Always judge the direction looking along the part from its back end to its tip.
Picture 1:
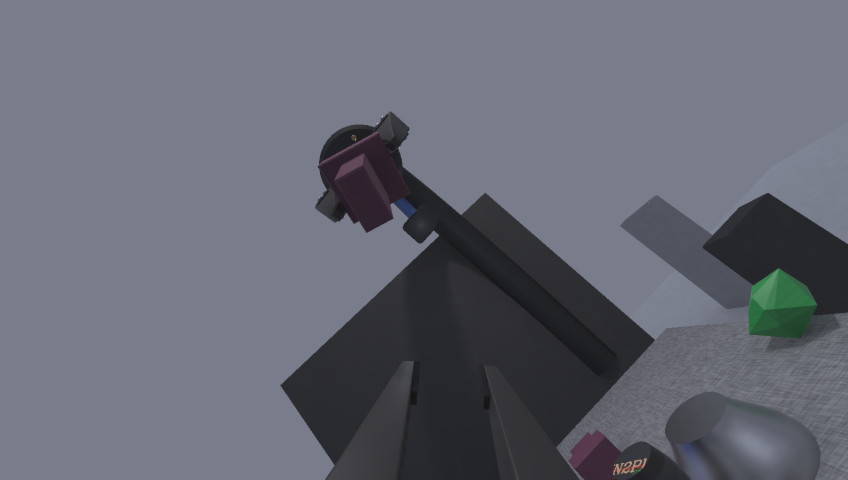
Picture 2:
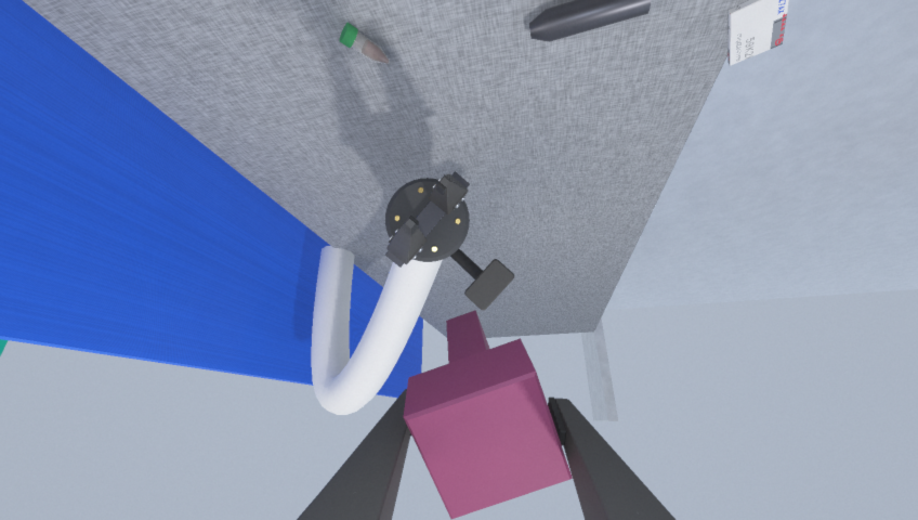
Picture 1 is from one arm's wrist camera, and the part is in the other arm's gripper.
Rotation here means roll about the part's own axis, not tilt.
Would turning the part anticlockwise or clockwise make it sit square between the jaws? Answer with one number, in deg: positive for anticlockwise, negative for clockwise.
-22

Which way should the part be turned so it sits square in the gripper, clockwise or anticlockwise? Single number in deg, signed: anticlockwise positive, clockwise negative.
-22
